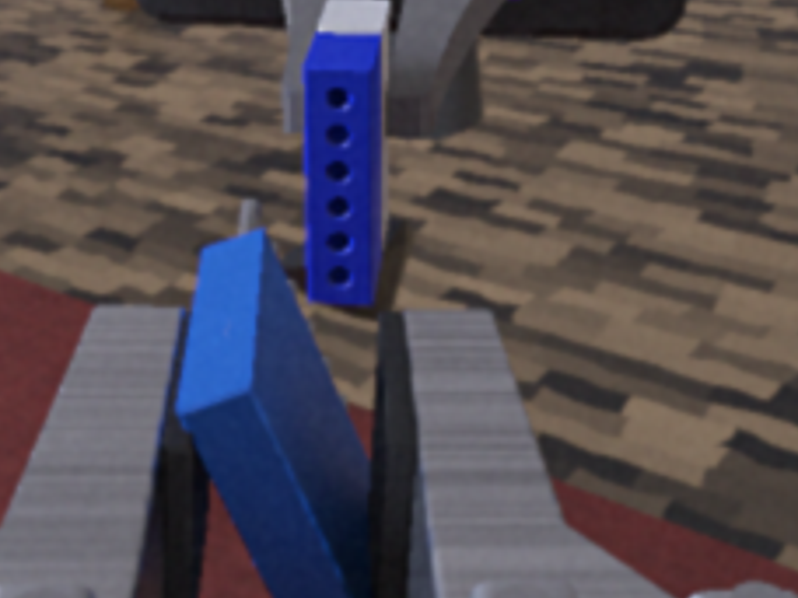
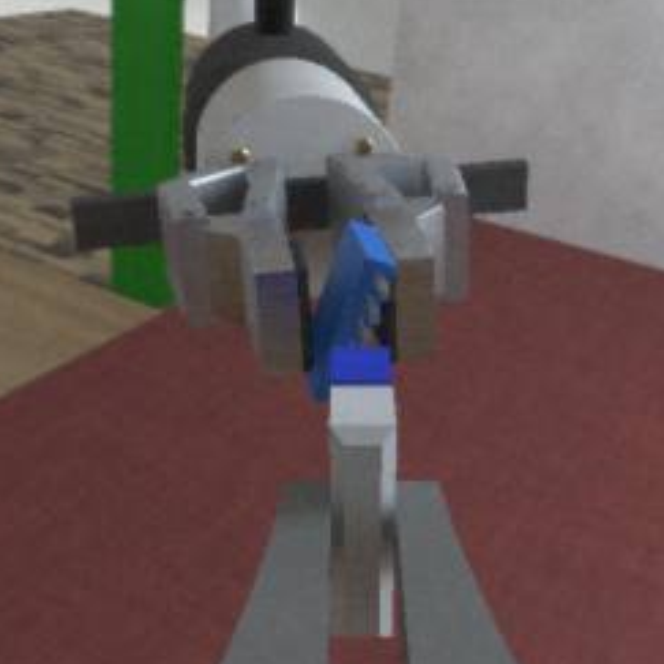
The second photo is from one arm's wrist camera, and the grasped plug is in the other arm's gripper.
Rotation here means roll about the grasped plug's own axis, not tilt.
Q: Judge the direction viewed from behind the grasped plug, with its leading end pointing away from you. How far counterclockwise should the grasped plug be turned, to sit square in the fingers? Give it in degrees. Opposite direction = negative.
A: -22.9

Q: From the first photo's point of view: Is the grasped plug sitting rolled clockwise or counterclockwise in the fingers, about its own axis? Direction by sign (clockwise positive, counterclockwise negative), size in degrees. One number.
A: -22.9

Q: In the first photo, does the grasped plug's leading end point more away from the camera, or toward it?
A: away

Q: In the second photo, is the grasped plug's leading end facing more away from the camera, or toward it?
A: toward
